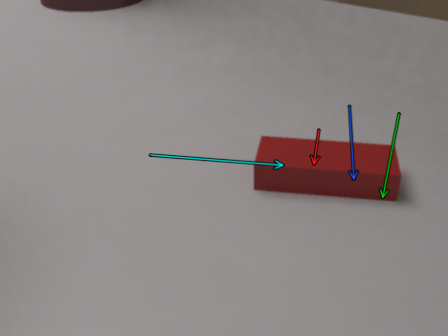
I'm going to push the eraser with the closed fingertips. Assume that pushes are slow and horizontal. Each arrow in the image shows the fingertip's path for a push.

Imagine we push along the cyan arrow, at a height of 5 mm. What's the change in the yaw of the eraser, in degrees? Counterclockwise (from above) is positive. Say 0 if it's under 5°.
0
